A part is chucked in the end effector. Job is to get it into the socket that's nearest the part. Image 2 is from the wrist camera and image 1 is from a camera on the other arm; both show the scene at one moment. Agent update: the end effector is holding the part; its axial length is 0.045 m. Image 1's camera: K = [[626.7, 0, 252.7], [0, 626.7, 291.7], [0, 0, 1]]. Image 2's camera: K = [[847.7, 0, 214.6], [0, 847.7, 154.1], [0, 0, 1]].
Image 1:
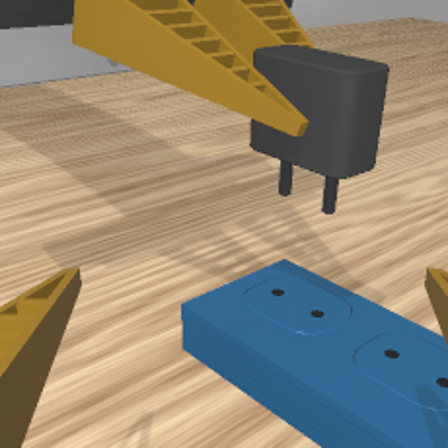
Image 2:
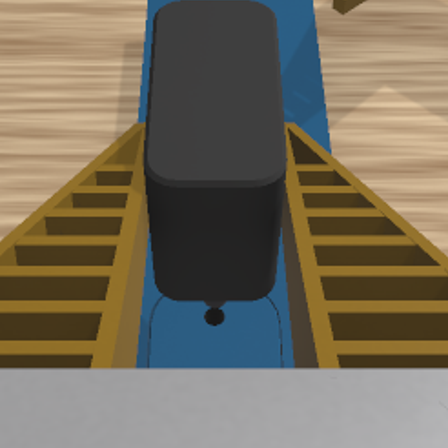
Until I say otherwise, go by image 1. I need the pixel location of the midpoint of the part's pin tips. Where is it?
[305, 203]
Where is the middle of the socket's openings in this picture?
[297, 302]
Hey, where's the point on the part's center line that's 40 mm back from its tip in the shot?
[317, 75]
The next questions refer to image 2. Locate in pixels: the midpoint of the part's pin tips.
[215, 256]
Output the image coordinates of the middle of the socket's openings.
[214, 353]
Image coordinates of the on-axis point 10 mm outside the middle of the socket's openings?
[214, 331]
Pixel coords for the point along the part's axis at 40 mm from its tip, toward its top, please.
[215, 106]
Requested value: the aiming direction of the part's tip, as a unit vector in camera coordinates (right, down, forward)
[0.00, 0.66, 0.75]
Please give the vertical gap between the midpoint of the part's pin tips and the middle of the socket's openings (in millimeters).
38.1 mm
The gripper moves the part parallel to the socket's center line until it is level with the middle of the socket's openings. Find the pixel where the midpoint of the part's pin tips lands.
[214, 354]
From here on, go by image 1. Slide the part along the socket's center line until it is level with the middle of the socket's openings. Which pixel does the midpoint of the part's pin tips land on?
[296, 302]
